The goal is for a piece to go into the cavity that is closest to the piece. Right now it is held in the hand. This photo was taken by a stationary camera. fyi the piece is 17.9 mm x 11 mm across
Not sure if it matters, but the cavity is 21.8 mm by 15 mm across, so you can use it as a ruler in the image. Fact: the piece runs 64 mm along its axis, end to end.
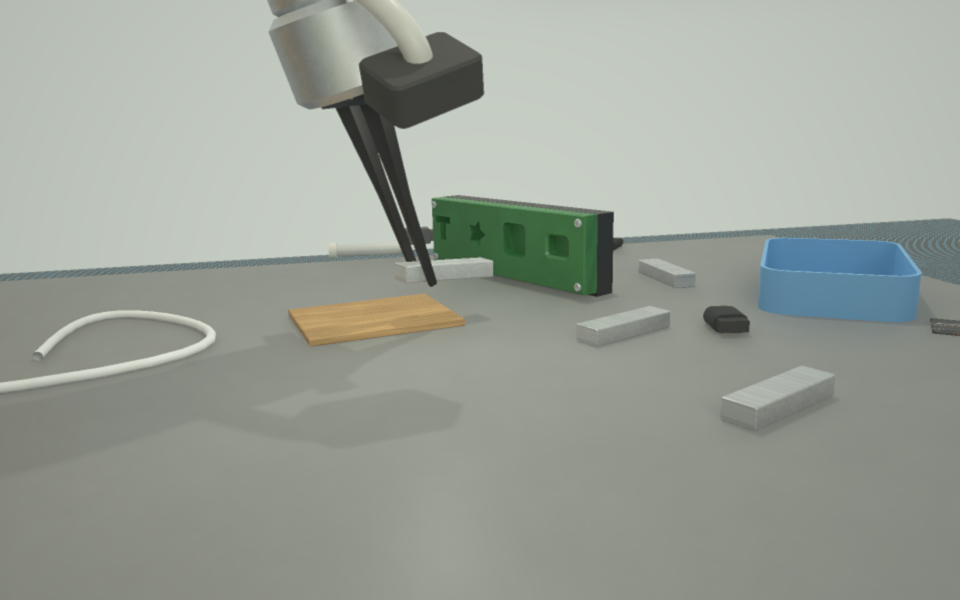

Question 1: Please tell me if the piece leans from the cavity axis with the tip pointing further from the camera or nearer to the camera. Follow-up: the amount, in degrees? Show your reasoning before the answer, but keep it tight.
Tip at [486, 267]
50 mm back along its center line: [420, 271]
If it were straight, that would be at [426, 278]
The difference has a component of 5.9 px further from the camera
At about 0.85 px/mm, that's 5.9 / 0.85 = 6.9 mm
Its back end leans asin(6.9 / 50) = 8° that way, so its tip points nearer to the camera
So: Nearer, 8°
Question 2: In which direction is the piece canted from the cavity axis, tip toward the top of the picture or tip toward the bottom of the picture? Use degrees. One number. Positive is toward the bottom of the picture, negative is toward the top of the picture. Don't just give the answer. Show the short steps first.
Tip at [486, 267]
50 mm back along its center line: [420, 271]
If it were straight, that would be at [426, 278]
The difference has a component of 7.7 px toward the top of the picture
At about 1.55 px/mm, that's 7.7 / 1.55 = 5.0 mm
Its back end leans asin(5.0 / 50) = 6° that way, so its tip points toward the bottom of the picture
So: 6
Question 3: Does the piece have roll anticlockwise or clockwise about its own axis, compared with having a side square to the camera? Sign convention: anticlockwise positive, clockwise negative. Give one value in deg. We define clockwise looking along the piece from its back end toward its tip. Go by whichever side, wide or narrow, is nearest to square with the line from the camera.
-10
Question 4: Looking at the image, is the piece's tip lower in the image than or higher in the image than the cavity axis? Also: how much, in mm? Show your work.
Tip at [486, 267], cavity at [556, 246]
Gap along the axis ≈ 75.5 mm
Pushed straight in, it lands at [565, 252]
Its miss has a component of 7.0 px toward the bottom of the picture
Scale that way ≈ 1.34 px/mm
Offset = 7.0 / 1.34 = 5.2 mm
So: Lower, 5.2 mm
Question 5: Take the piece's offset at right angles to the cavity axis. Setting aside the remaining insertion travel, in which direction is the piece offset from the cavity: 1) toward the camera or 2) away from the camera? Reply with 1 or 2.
1
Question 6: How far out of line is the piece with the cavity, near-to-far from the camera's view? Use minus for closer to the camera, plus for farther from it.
-8.2 mm
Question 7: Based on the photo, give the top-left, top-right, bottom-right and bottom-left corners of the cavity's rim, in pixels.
[546, 235], [567, 238], [567, 258], [546, 254]
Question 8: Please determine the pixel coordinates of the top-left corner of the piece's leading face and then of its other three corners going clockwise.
[480, 257], [493, 260], [493, 277], [480, 273]
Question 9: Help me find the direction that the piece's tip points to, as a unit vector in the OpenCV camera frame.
[0.87, -0.08, 0.49]
